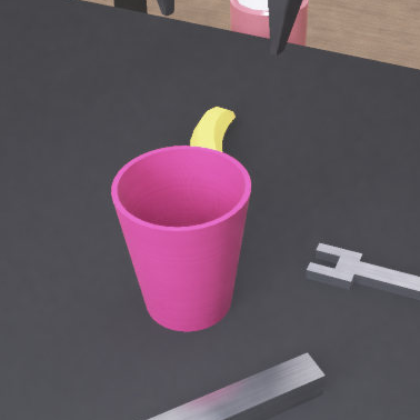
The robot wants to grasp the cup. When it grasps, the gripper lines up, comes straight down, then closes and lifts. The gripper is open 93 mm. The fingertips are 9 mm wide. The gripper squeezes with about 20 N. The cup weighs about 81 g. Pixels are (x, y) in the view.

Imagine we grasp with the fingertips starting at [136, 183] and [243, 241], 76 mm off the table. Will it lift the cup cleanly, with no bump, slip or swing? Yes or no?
Yes
